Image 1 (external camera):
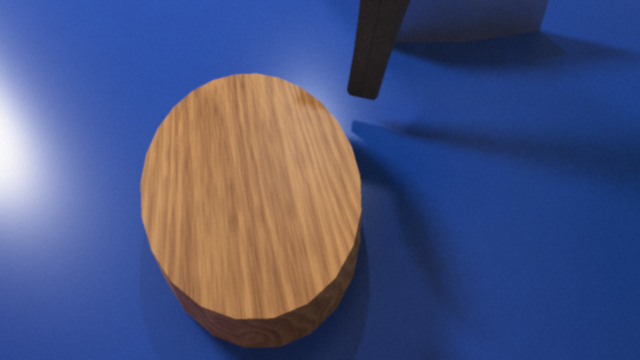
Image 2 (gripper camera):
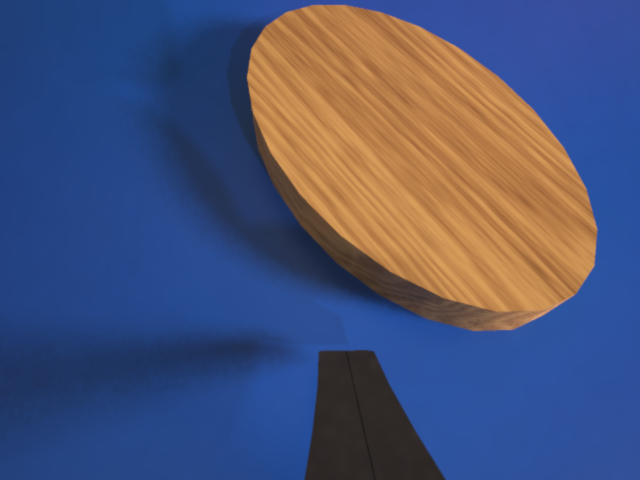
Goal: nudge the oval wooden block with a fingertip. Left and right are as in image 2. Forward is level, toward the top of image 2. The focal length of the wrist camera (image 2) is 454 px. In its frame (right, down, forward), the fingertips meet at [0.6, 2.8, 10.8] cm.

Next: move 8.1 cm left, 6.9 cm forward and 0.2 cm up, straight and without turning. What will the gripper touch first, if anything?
Nothing
